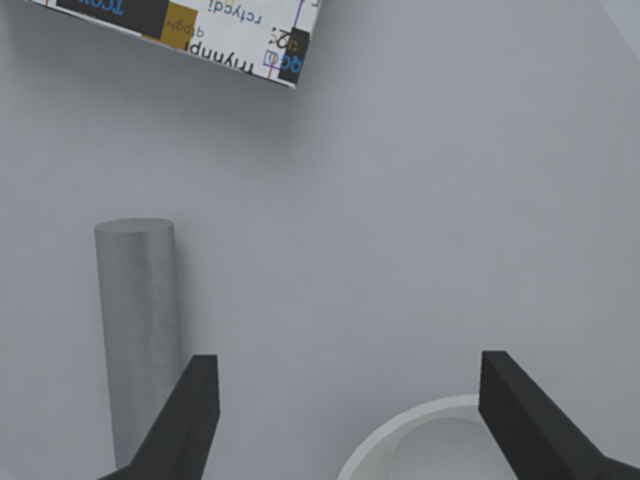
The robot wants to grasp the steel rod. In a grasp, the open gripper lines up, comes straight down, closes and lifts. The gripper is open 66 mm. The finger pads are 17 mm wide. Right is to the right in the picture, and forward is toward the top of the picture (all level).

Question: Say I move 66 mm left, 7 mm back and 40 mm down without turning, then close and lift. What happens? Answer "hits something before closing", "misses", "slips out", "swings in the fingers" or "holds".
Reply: holds

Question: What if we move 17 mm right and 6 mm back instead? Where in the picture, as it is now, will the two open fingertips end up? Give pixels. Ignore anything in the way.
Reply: [286, 407] and [543, 403]

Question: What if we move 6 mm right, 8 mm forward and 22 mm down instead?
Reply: [250, 323] and [479, 320]

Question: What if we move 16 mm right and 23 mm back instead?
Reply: [282, 466] and [533, 461]

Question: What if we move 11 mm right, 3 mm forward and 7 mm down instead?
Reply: [265, 361] and [514, 357]

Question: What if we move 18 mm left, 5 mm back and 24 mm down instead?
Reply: [171, 363] and [393, 359]

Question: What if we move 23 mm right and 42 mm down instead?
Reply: [309, 323] and [509, 320]

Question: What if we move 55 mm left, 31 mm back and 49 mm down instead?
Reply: [85, 400] and [275, 397]
